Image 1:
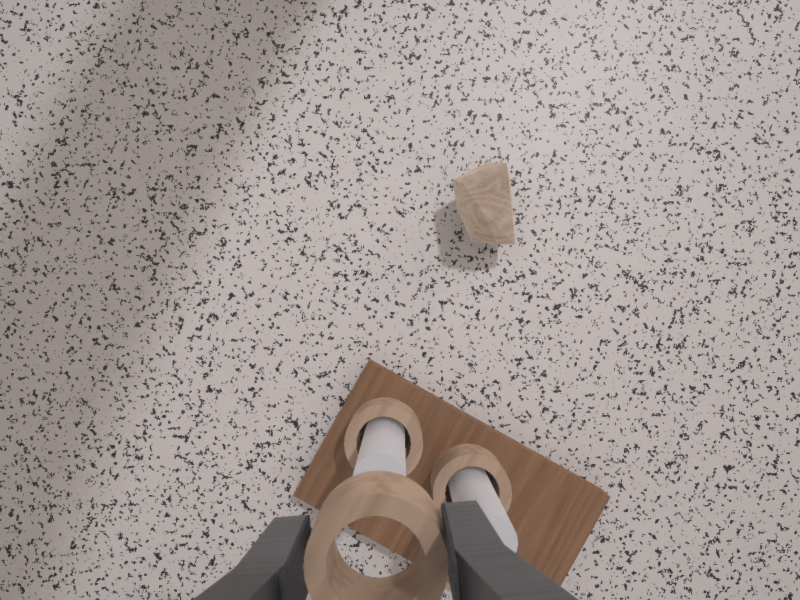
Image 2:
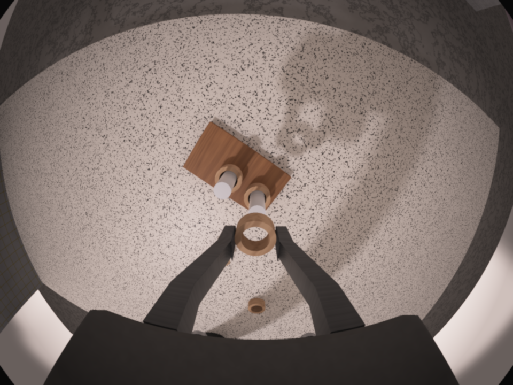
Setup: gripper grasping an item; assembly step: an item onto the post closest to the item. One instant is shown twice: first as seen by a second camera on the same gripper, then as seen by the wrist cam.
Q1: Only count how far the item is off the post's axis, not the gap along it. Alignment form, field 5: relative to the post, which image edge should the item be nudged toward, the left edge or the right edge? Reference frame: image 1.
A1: Left edge
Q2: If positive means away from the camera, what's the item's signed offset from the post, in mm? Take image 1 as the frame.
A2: +0.7 mm
